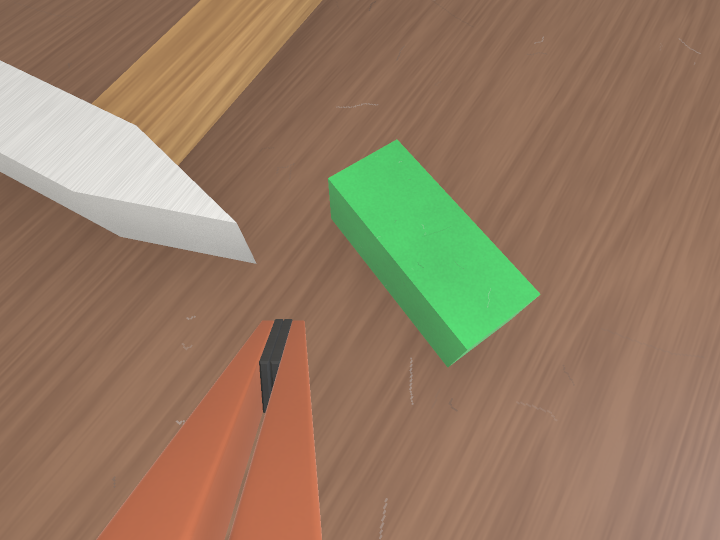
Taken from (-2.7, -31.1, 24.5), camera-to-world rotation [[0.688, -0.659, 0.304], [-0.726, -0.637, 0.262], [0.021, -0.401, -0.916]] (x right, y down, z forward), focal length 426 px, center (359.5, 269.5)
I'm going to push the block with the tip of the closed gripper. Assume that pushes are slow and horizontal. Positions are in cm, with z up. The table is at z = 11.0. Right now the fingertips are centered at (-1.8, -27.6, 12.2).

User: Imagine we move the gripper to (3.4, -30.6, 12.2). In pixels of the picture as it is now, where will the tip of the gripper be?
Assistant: (476, 288)

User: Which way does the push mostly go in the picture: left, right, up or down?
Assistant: right

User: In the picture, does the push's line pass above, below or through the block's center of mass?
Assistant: Below it

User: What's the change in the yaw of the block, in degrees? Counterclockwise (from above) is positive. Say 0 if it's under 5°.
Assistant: 36

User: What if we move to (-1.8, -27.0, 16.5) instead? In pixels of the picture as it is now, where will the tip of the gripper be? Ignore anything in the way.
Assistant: (237, 271)
